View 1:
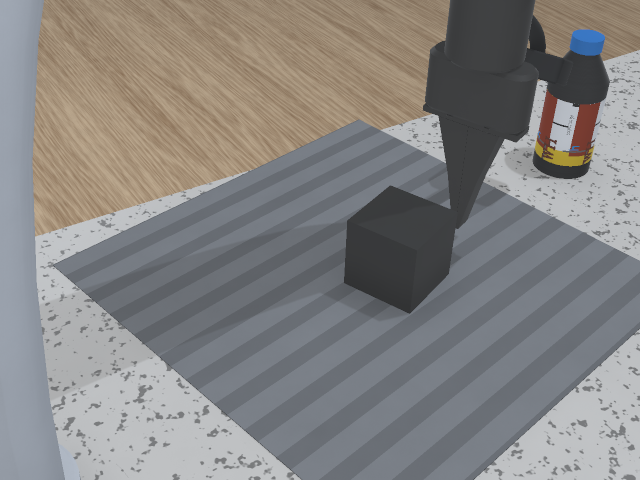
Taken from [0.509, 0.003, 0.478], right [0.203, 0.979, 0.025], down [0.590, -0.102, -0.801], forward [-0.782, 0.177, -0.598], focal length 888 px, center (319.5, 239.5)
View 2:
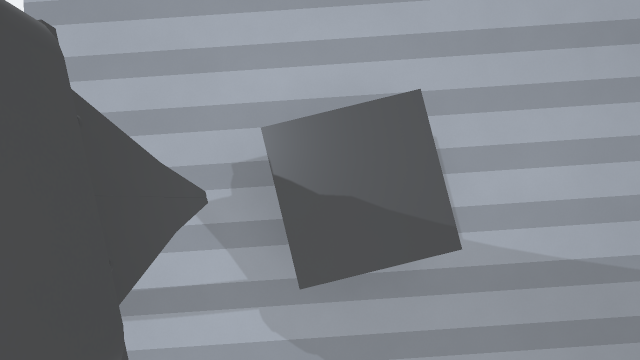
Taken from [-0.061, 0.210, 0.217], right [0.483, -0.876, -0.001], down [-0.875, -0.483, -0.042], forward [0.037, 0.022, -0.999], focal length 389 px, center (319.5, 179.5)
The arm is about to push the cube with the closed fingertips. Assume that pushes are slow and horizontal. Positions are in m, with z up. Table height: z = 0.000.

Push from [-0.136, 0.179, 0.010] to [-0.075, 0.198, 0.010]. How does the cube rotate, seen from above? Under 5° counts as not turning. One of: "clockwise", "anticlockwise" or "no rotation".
clockwise
